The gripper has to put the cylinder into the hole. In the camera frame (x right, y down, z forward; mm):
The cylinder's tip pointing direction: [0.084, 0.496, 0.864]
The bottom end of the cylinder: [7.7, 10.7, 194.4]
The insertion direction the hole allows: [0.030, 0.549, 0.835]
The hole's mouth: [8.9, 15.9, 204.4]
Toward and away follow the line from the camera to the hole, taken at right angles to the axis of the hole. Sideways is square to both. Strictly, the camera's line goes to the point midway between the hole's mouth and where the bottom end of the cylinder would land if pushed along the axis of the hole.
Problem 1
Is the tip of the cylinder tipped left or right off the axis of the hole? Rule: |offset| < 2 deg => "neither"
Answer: Right
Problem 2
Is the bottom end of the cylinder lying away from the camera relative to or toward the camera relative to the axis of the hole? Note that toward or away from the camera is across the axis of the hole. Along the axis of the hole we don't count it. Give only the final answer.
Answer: Toward
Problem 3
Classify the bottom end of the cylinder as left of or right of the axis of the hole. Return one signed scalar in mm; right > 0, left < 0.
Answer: -1
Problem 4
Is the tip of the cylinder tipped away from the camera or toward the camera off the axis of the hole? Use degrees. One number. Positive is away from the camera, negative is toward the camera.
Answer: 3.5
